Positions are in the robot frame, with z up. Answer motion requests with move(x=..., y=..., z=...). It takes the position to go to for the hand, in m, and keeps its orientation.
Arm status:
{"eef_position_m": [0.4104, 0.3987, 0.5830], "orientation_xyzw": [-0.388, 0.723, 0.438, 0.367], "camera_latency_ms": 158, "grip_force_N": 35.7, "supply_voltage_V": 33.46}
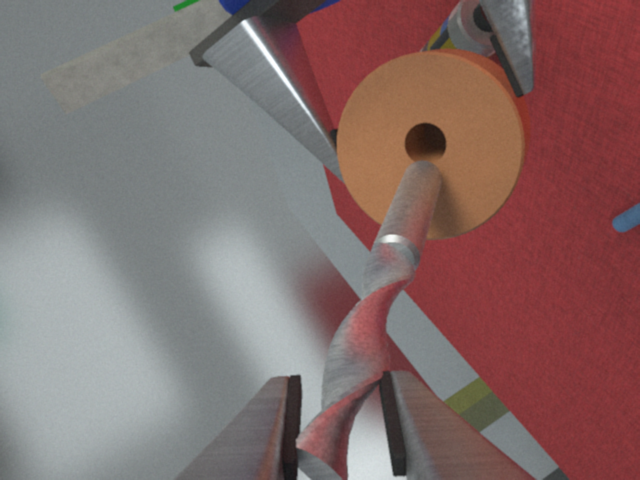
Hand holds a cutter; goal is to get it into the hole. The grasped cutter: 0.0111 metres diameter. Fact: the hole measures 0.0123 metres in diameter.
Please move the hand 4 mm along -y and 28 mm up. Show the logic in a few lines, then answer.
Now at [0.4104, 0.3987, 0.5830]
Move by [0.0000, -0.0040, 0.0280]
x: 0.4104 + 0.0000 = 0.4104
y: 0.3987 - 0.0040 = 0.3947
z: 0.5830 + 0.0280 = 0.6110
Answer: move(x=0.4104, y=0.3947, z=0.6110)
